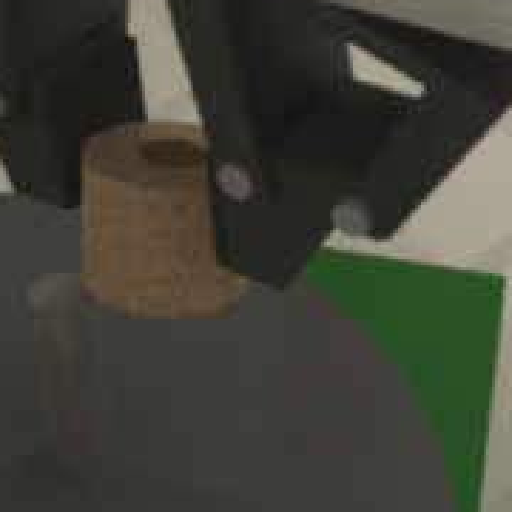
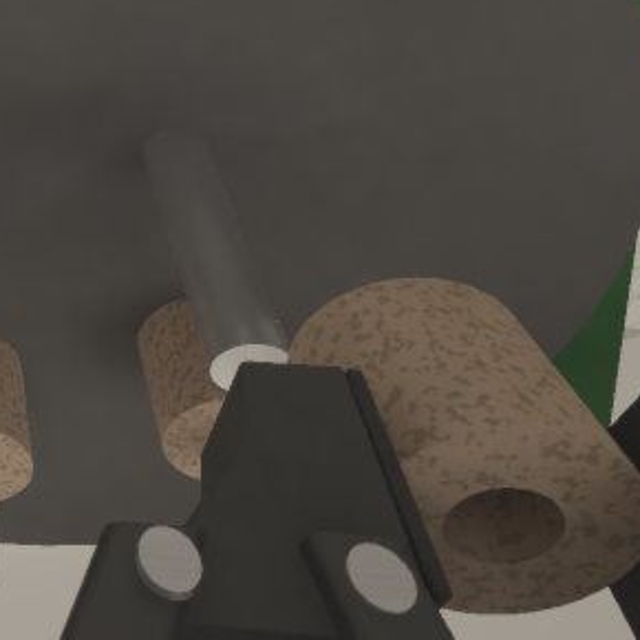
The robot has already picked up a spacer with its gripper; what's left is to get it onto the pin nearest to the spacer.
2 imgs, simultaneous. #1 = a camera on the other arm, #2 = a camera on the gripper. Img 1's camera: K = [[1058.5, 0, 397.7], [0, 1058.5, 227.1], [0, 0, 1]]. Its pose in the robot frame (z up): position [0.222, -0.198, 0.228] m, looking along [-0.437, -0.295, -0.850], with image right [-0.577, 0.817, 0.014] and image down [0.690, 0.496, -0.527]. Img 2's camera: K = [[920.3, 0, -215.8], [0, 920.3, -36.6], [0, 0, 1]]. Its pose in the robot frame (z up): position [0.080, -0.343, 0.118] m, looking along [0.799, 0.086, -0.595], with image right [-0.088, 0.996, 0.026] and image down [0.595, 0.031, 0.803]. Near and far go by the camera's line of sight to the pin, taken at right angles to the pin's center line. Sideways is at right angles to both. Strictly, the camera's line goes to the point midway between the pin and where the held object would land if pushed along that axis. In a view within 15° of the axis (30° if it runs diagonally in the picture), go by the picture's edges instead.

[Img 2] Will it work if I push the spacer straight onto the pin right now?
Not yet. Swing the spacer's tail end 2.8° to the left and 8.6° further from the camera, pivoting on its leading end. Shift the spacer 15 mm to the left and 1 mm further from the camera. Then slide it straight on.
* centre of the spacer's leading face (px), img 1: (168, 275)
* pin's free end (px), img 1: (63, 292)
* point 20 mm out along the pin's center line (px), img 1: (48, 174)
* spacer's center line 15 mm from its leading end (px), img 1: (171, 180)
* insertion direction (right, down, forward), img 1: [-0.08, 0.82, 0.57]
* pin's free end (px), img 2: (251, 369)
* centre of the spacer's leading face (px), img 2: (402, 362)
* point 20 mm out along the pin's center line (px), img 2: (316, 550)
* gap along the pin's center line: 3 mm
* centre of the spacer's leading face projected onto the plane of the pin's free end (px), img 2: (388, 335)
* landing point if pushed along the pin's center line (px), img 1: (169, 293)
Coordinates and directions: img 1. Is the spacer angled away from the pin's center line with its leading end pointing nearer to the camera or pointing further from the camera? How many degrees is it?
nearer, 7.7°
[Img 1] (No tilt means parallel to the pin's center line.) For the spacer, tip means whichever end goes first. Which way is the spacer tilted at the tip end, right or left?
Left
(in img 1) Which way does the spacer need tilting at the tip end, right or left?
Right
